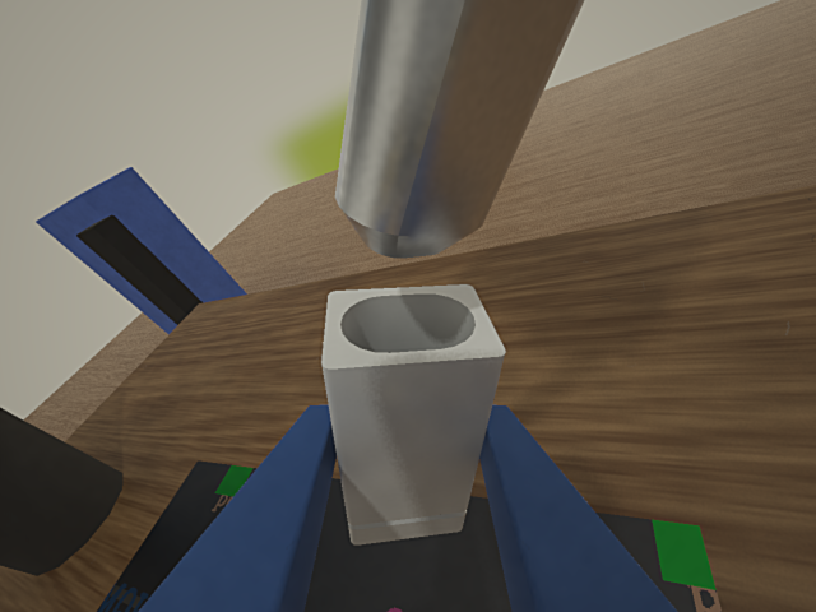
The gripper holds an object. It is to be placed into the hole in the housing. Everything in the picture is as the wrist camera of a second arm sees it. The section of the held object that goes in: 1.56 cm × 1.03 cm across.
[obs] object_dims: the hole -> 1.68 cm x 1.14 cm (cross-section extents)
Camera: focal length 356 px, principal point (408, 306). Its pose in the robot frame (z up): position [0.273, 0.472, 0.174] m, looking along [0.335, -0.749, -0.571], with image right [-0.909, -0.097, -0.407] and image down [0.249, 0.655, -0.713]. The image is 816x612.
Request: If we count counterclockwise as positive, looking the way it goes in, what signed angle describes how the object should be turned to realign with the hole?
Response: -22°
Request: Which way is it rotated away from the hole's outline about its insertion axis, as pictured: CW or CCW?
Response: CCW
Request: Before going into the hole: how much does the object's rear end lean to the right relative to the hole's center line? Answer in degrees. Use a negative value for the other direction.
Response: 14
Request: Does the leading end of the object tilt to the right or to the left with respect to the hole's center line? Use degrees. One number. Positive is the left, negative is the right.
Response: 14
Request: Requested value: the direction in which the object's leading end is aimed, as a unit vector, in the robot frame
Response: [0.63, 0.01, -0.78]
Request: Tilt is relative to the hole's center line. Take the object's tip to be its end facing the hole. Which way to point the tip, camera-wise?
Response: Toward the camera.
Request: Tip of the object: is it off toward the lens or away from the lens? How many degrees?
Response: Away from the lens, 6°
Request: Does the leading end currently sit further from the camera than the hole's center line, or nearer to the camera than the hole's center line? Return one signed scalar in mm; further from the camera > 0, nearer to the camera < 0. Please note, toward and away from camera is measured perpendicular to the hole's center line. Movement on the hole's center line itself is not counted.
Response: -0.5
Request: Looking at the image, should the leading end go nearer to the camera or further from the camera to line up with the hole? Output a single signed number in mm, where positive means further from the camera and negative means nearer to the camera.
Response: 0.5
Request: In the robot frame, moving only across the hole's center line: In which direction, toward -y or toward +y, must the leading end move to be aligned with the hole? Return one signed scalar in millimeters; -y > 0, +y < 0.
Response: 0.6
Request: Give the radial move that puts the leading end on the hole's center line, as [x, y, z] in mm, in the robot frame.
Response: [-0.6, -0.6, -0.3]
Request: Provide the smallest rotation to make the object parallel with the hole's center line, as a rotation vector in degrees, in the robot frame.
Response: [4, 14, 3]
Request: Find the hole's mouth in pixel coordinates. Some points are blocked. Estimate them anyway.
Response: (408, 320)
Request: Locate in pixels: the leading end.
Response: (404, 239)
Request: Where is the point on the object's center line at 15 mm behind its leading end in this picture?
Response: (451, 78)
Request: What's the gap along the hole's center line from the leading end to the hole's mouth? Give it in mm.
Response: 11.2 mm
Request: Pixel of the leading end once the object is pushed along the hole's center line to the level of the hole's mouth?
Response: (402, 322)
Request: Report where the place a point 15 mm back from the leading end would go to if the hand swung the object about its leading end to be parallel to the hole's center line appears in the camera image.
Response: (406, 68)
